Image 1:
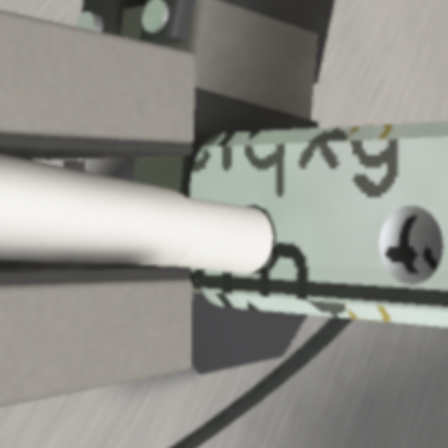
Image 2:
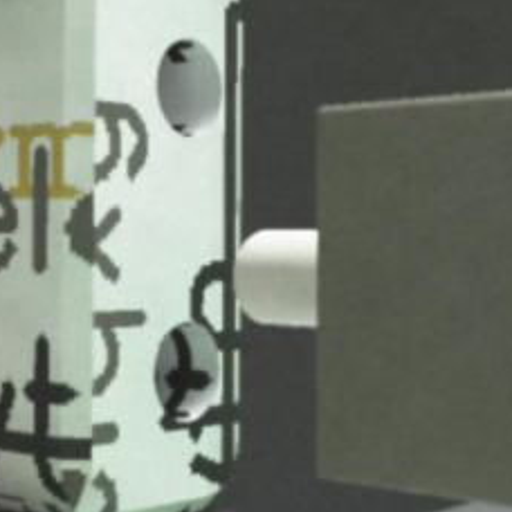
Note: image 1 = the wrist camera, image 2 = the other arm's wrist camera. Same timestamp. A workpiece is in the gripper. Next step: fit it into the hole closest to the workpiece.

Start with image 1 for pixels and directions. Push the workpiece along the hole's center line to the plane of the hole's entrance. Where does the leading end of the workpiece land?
(301, 240)

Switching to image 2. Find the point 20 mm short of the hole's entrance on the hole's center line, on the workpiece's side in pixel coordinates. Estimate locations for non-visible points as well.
(387, 389)

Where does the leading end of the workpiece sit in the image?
(264, 277)

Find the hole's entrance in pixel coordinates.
(187, 371)

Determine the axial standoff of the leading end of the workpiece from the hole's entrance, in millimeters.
8 mm

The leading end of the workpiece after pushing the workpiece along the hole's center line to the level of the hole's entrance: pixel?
(187, 274)

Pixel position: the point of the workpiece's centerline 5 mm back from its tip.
(310, 278)

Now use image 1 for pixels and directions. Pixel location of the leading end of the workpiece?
(249, 240)

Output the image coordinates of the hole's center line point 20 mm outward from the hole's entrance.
(120, 240)

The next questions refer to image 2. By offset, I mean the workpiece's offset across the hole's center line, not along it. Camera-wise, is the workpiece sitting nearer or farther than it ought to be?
nearer

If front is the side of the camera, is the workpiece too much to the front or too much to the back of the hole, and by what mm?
Too much to the front, 1 mm.

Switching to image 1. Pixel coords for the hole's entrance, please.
(250, 239)

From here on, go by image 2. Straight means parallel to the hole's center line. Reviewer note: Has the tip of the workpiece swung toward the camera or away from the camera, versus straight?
The tip has swung 6° away from the camera.

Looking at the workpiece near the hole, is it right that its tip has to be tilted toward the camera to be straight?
Yes

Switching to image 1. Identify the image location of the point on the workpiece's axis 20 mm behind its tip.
(109, 222)

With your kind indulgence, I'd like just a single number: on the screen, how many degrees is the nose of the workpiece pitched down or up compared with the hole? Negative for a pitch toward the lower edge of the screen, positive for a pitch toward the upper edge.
-6°

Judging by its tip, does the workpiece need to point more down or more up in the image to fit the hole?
up
